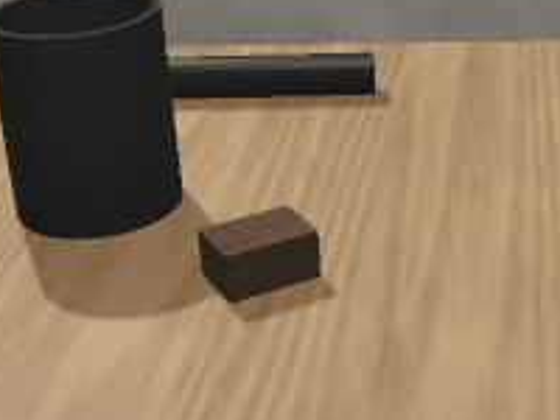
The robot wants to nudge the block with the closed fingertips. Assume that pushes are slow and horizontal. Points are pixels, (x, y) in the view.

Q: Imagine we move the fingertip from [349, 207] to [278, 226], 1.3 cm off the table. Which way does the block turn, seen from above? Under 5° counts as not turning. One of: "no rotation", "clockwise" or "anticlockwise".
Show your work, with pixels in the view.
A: In the view, it goes mostly left.
The center of mass is at [259, 253]. Projected to the push's height, it's at [258, 244].
The push's line passes above the center of mass.
Pushing left, above the center of mass, turns it counterclockwise.
Answer: anticlockwise
